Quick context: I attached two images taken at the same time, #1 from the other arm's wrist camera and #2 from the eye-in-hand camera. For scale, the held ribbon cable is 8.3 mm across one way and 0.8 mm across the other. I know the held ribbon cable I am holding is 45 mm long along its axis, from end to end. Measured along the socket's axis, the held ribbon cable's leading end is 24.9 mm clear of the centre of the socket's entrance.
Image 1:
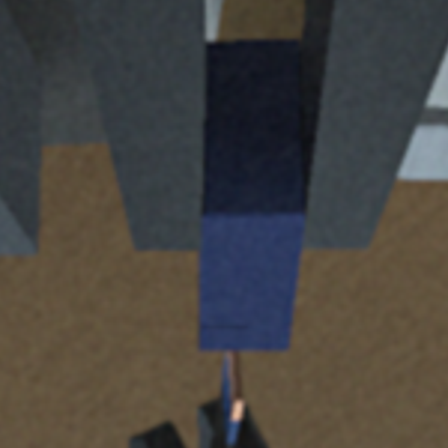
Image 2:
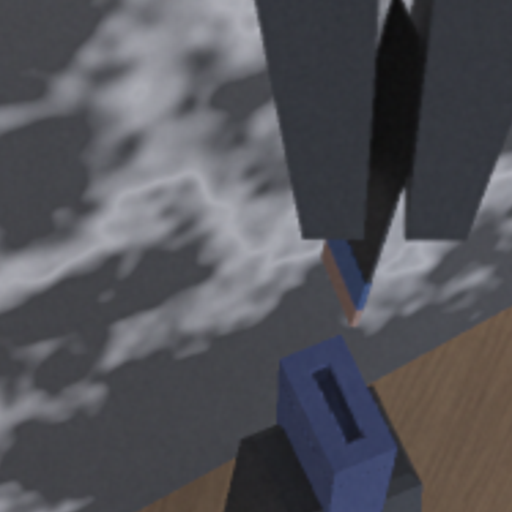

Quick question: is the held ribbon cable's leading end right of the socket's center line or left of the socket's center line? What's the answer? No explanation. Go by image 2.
Left

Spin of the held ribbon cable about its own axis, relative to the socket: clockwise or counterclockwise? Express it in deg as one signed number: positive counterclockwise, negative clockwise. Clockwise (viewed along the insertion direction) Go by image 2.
-3

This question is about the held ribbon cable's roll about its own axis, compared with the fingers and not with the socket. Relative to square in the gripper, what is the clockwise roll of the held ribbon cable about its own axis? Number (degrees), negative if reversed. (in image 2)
-22

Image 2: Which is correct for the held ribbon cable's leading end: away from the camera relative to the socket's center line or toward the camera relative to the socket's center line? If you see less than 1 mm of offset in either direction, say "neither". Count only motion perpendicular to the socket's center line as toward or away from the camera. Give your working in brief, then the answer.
Image 2: tip at (339, 291), socket at (337, 403)
Image 1: tip at (236, 365), socket at (242, 272)
Let g be the gap along the axis, d the offset away from image 2's camera, and s the offset to the right in image 2
s ≈ -1.4 mm
In image 2 it looks 11.3 mm out along the axis: 0.38 g + 0.92 d + 0.01 s = 11.3
In image 1 it looks 9.5 mm out along the axis: 0.46 g - 0.72 d + 0.52 s = 9.5
Solving: g = 25.2 mm, d = 1.9 mm
=> Away

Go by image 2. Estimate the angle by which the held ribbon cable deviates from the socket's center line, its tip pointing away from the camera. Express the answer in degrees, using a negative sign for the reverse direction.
0

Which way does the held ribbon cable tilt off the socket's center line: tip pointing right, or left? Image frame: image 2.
Left
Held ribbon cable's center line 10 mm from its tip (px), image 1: (228, 408)
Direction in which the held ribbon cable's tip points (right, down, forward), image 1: [0.06, -0.28, -0.96]
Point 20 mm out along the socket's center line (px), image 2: (347, 329)
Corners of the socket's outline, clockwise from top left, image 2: (312, 371), (328, 365), (363, 435), (347, 441)
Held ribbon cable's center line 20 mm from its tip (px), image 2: (368, 195)
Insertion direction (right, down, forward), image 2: [-0.06, 0.23, 0.97]
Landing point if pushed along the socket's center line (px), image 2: (328, 387)
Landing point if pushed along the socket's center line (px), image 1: (244, 248)
